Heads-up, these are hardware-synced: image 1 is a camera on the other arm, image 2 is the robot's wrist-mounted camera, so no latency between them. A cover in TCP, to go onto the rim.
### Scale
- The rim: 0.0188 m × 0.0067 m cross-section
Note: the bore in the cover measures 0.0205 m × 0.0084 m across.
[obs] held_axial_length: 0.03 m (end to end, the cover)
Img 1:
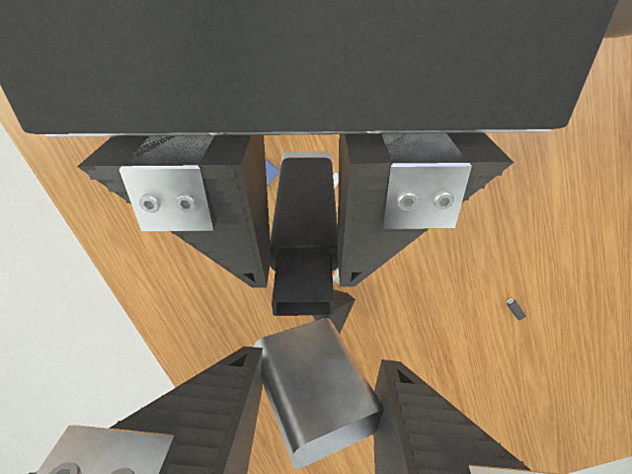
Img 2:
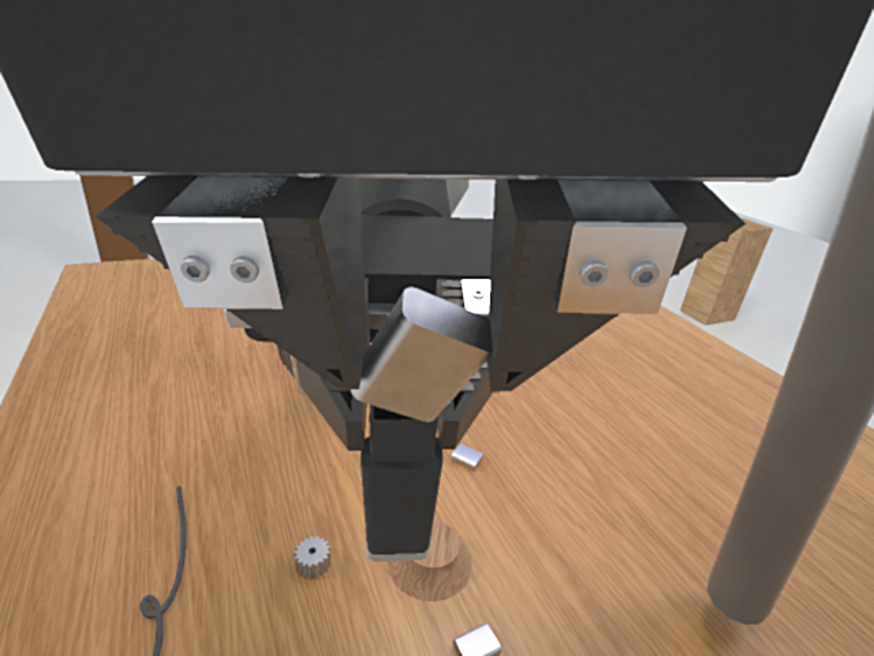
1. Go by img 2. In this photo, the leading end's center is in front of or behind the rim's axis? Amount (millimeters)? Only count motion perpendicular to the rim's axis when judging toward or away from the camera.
In front, 1.8 mm
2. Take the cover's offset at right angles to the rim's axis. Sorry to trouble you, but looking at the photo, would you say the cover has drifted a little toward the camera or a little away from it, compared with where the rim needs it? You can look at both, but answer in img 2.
toward
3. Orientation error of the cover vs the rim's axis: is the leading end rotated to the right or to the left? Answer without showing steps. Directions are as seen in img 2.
Left
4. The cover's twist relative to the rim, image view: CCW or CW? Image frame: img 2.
CW
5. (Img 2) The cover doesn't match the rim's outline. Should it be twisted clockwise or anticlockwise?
anticlockwise
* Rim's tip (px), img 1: [302, 308]
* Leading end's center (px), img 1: [293, 339]
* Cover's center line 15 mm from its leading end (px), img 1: [314, 384]
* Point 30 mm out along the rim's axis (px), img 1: [300, 405]
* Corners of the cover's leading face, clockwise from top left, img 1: [252, 339], [331, 314], [328, 339], [254, 365]
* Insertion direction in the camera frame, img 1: [-0.01, -0.62, 0.78]
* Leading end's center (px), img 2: [394, 394]
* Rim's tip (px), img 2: [403, 410]
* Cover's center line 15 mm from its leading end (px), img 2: [421, 359]
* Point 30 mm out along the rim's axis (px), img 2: [407, 336]
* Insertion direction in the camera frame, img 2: [-0.07, 0.69, 0.72]
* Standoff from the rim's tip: 10.0 mm
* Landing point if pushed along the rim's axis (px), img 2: [394, 416]
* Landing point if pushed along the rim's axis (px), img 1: [294, 312]
